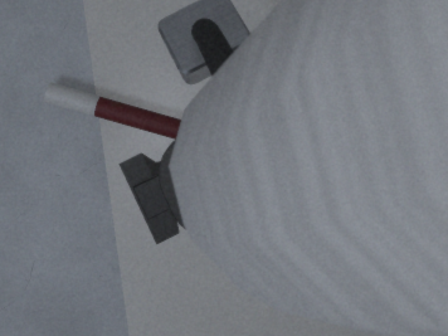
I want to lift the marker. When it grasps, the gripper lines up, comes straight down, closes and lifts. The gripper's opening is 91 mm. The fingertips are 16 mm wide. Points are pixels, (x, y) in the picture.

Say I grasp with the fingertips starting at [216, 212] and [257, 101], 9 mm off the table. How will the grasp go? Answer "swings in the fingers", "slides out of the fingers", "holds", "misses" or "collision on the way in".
misses
